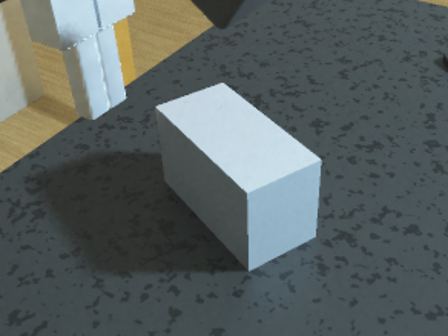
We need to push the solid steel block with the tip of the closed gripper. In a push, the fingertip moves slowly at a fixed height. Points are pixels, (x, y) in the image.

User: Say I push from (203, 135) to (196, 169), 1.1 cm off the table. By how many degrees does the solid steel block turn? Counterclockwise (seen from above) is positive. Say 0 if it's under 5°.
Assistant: 22

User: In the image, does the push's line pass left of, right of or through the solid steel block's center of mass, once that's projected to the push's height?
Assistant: Left of it

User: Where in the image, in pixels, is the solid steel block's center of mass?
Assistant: (235, 171)
